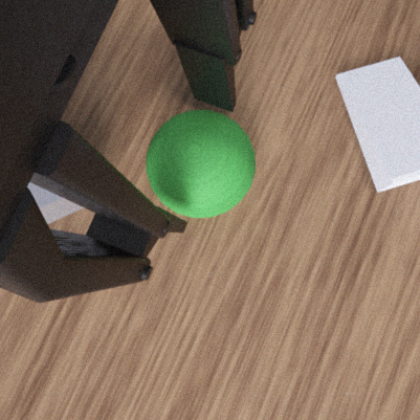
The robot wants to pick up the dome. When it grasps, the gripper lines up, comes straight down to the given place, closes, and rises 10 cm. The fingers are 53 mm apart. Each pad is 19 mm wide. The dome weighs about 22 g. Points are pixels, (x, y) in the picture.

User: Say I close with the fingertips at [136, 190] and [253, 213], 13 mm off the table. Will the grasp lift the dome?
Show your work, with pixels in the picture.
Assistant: Way in: clear.
The fingers overlap it by 11 mm from their tips.
They meet a corner or a slope.
That's too steep for friction to hold.
Answer: No.
